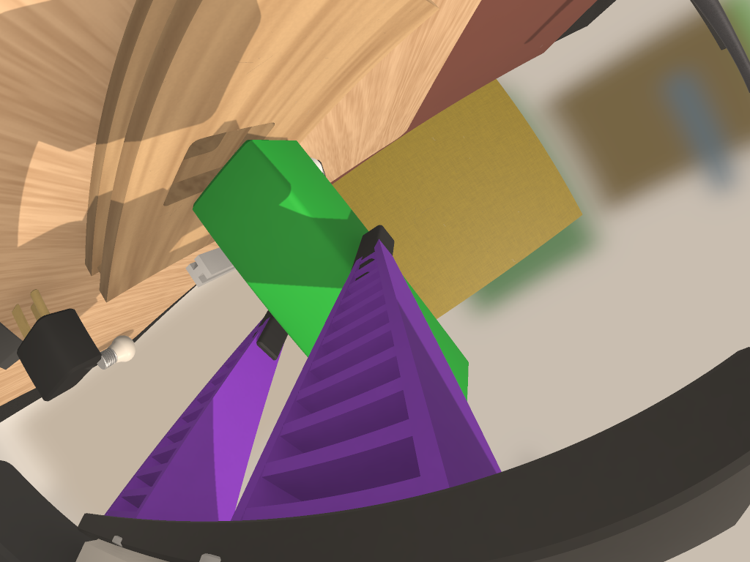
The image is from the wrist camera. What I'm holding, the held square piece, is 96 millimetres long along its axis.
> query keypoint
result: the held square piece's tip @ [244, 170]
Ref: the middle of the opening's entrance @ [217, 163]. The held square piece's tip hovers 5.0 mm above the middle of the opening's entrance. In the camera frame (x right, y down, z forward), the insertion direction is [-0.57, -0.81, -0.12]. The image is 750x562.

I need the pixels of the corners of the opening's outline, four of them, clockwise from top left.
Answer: [192, 140], [277, 121], [234, 179], [161, 208]
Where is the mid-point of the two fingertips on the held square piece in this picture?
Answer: [330, 270]
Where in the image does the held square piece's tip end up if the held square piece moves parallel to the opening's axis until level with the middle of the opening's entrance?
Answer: [235, 157]
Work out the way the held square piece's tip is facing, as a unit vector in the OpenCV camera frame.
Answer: [-0.61, -0.78, -0.13]
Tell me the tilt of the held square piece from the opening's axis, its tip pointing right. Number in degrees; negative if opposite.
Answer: -3
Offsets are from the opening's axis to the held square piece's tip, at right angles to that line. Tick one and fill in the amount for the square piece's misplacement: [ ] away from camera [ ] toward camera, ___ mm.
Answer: Away from camera, 5 mm
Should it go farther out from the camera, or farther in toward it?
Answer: Farther in toward the camera, 5 mm.
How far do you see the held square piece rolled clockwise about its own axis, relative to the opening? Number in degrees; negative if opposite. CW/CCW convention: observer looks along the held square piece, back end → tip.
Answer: 17
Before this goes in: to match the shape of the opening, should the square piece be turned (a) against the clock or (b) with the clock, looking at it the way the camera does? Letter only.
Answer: a
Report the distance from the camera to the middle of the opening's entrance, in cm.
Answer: 11.1 cm
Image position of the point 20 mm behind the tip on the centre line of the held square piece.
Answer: [282, 219]
